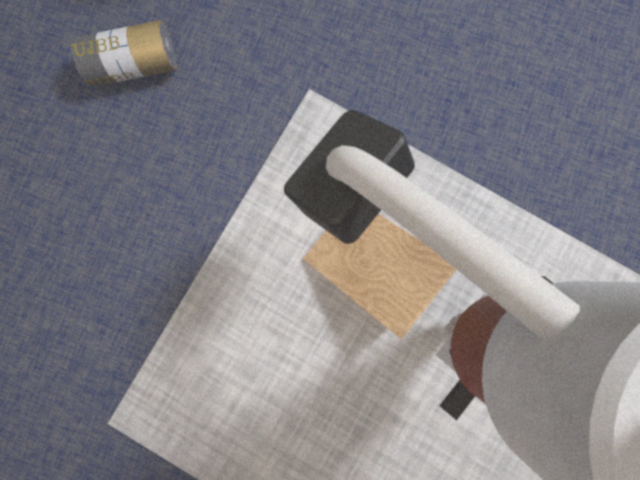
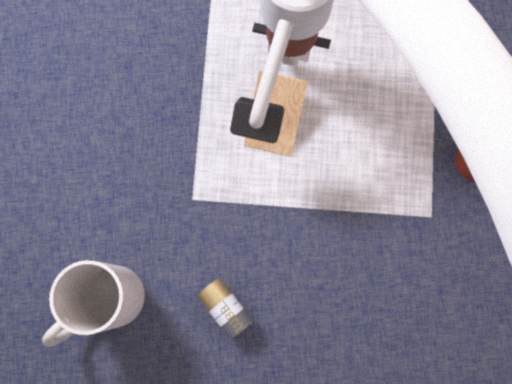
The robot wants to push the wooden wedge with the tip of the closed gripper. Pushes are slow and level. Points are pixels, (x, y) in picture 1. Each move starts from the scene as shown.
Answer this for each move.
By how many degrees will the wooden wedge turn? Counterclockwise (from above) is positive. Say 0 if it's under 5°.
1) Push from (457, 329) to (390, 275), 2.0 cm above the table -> 0
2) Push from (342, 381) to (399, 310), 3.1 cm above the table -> 28
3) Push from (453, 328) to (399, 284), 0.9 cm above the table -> 0
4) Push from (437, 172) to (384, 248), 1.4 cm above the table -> 15
